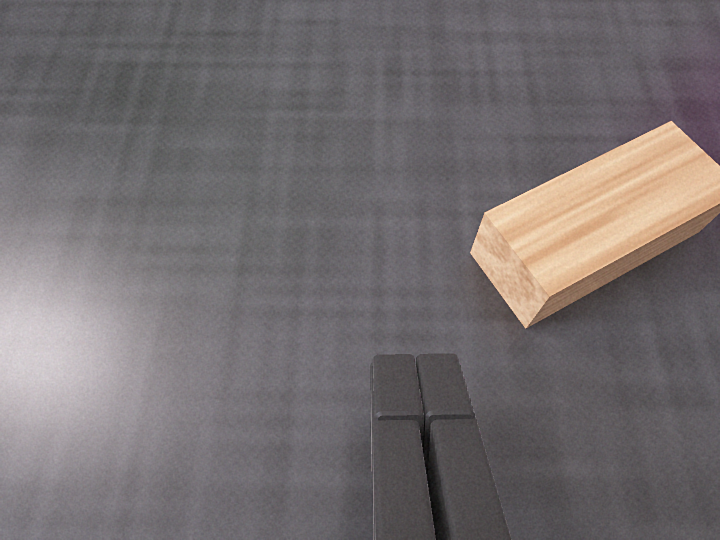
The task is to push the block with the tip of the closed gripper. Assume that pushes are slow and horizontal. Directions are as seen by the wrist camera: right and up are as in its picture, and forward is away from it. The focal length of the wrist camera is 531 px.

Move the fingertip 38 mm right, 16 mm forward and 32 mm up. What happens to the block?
It slides along with almost no turn.

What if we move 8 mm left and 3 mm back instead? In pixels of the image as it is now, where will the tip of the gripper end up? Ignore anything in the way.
(373, 403)

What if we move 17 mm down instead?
(413, 482)
